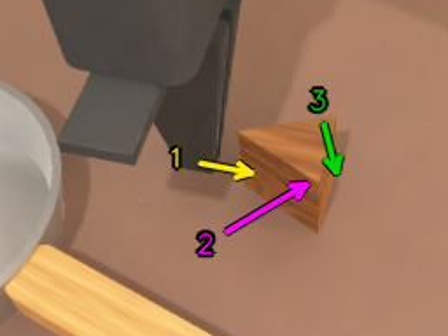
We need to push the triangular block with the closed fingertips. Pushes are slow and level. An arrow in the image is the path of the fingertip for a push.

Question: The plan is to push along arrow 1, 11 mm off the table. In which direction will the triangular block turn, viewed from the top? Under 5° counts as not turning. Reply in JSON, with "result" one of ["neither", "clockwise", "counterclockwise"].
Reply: {"result": "neither"}
